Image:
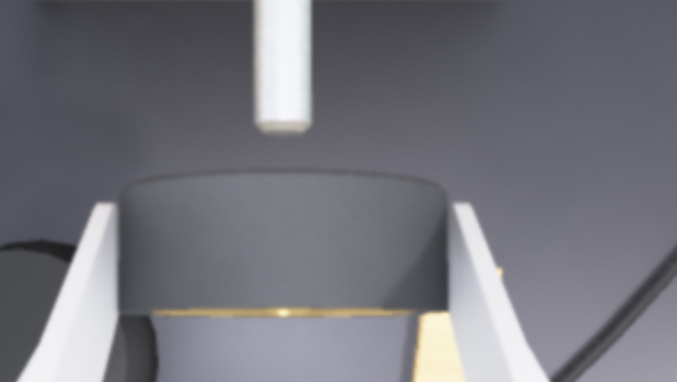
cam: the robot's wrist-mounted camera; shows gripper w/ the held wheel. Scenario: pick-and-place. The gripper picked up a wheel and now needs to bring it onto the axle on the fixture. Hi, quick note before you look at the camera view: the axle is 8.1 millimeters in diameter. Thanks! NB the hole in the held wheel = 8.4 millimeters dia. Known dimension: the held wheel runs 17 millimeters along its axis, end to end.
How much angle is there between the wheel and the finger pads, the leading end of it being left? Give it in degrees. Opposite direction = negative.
0
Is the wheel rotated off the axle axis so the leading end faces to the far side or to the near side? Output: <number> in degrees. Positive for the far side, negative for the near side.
0
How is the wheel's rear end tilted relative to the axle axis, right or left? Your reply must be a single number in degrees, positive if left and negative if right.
0
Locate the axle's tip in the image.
[283, 133]
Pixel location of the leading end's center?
[283, 191]
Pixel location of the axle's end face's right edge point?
[302, 133]
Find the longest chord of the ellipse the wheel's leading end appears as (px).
328
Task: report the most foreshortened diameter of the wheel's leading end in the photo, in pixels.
43
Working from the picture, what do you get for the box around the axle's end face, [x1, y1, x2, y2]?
[263, 129, 302, 136]
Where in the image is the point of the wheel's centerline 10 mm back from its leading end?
[283, 261]
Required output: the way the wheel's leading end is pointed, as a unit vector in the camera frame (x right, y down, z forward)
[0.00, -1.00, 0.08]
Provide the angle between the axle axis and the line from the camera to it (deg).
80
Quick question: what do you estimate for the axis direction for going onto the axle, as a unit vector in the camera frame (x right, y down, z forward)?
[0.00, -1.00, 0.08]
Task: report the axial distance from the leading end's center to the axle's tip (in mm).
8.3
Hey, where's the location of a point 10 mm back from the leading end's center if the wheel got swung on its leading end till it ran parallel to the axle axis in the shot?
[283, 261]
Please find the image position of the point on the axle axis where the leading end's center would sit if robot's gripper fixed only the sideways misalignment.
[283, 190]
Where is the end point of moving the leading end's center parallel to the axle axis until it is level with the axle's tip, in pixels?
[283, 133]
